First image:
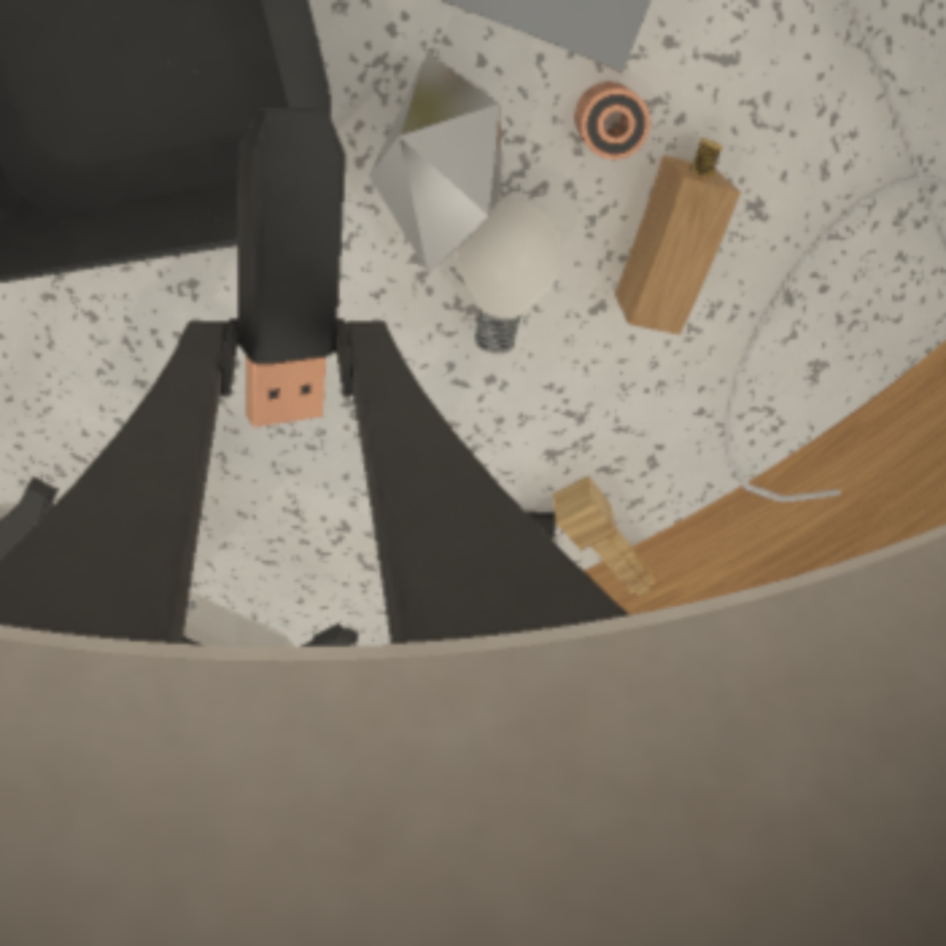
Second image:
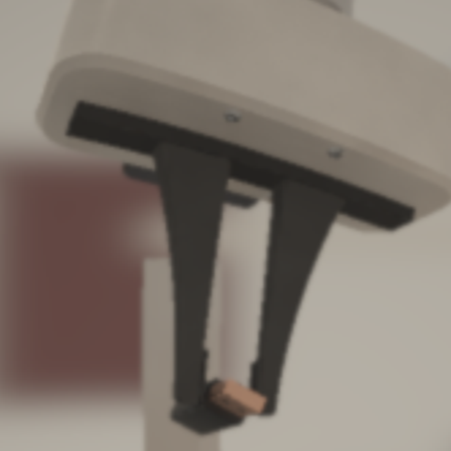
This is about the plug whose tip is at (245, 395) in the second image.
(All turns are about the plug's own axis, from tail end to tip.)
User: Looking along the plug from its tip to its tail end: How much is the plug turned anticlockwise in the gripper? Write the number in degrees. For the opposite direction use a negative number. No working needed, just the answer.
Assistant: -19

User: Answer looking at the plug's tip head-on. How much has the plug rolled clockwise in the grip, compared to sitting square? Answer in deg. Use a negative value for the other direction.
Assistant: +19

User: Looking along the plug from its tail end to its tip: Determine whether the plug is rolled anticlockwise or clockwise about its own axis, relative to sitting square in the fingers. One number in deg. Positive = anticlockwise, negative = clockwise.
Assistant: +19

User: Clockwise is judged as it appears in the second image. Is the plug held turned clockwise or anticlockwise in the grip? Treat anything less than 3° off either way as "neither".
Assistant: clockwise
